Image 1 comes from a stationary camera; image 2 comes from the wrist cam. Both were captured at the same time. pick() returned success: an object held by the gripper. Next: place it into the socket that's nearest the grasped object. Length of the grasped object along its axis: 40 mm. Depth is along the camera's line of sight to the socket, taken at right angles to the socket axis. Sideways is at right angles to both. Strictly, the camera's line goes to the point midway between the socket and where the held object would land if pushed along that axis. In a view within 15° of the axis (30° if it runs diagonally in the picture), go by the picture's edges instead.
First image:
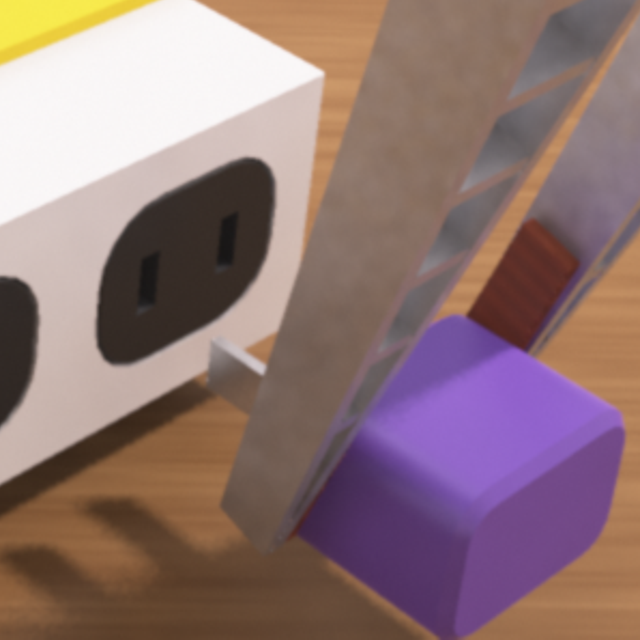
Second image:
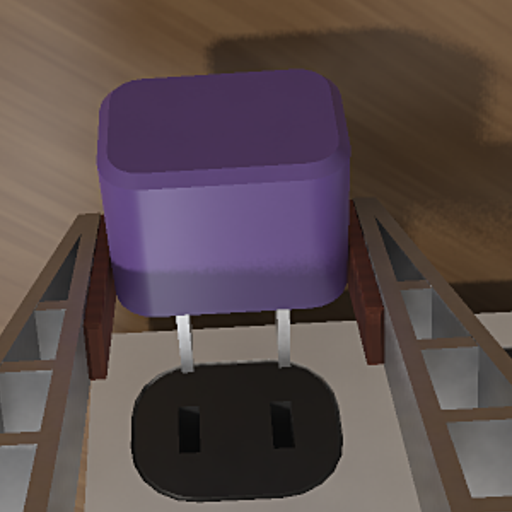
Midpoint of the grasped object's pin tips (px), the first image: (250, 337)
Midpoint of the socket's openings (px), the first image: (188, 262)
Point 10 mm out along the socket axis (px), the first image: (252, 304)
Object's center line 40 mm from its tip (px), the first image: (538, 528)
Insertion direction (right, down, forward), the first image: [-0.67, -0.40, 0.63]
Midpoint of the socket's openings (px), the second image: (235, 426)
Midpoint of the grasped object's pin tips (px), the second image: (235, 352)
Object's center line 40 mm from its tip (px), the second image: (220, 121)
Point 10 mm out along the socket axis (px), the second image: (232, 380)
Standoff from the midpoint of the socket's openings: 10.8 mm
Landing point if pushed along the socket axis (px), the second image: (238, 403)
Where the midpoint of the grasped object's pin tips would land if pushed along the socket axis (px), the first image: (182, 291)
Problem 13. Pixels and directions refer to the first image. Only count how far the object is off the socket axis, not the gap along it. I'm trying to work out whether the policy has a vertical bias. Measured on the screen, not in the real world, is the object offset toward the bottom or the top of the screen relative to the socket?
Bottom
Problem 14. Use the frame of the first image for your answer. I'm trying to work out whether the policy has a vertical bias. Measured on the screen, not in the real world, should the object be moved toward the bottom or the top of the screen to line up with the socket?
Top
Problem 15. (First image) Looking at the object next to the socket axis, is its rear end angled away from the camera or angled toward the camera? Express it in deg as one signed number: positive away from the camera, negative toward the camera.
0
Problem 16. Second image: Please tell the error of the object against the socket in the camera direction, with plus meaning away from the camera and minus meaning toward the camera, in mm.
+3.9 mm
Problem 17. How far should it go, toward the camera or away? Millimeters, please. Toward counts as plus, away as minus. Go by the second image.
+3.9 mm
